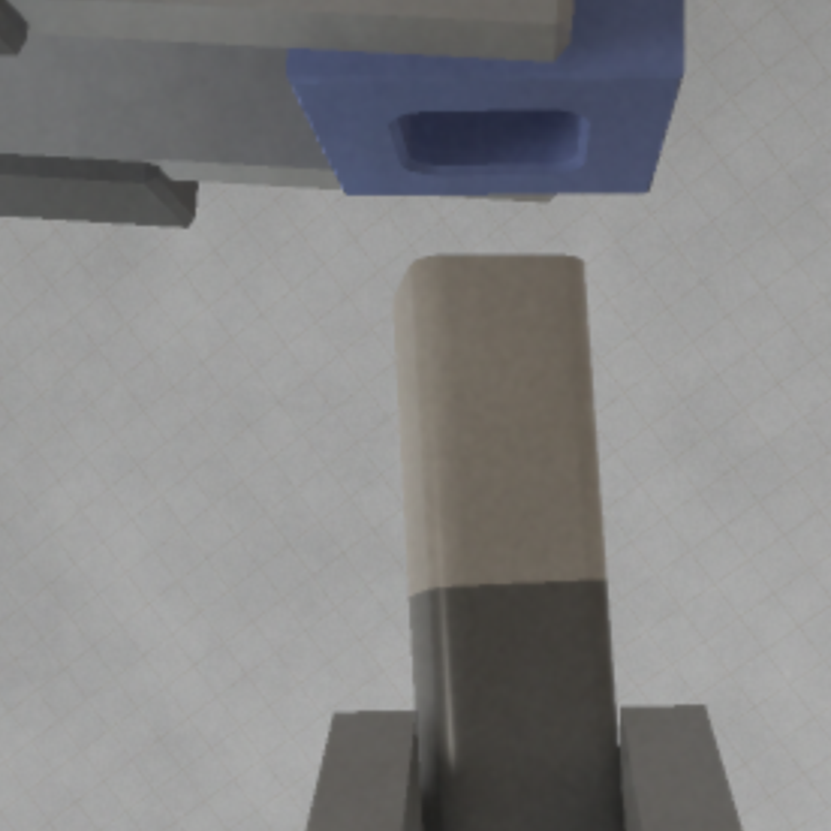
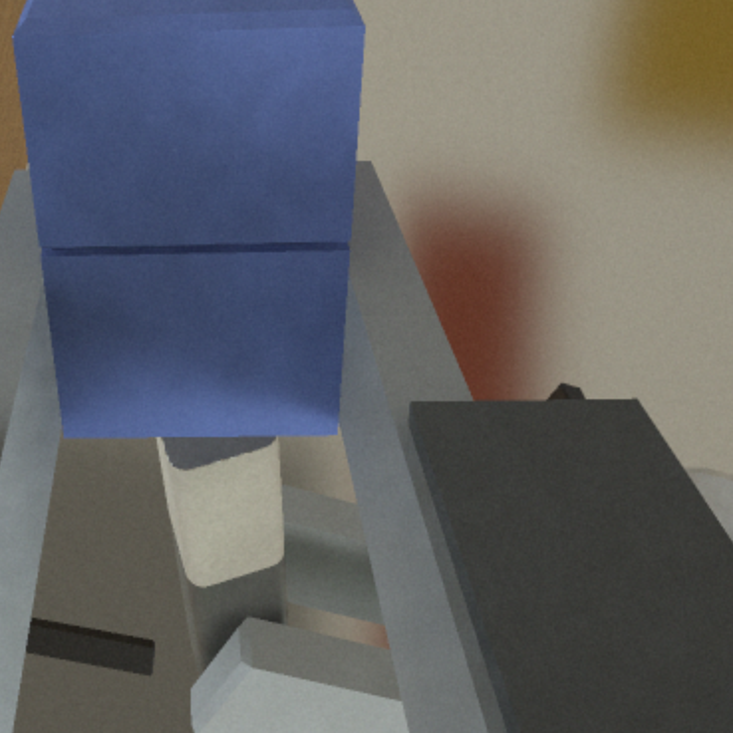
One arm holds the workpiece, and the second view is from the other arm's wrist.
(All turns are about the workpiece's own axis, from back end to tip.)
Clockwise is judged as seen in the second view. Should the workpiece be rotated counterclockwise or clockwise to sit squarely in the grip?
Clockwise

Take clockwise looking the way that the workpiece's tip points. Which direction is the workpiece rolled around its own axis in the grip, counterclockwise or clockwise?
Clockwise

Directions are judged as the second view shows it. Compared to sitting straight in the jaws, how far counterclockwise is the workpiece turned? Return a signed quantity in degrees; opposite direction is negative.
14

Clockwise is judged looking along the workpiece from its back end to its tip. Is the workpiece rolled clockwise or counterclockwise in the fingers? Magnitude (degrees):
Clockwise, 14°
